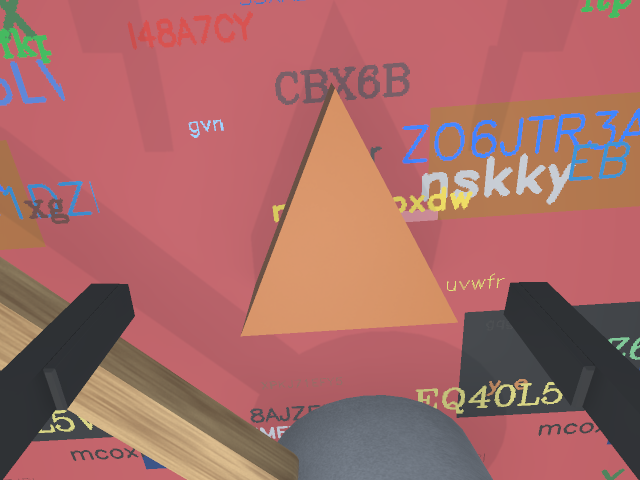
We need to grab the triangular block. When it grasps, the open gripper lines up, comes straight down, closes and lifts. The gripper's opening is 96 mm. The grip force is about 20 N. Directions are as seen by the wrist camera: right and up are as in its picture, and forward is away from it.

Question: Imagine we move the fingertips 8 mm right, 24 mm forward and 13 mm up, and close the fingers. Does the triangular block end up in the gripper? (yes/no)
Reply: yes

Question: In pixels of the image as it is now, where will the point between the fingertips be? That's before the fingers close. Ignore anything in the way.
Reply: [346, 246]

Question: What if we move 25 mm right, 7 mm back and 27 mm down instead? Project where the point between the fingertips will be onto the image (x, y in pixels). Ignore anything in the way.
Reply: [422, 414]
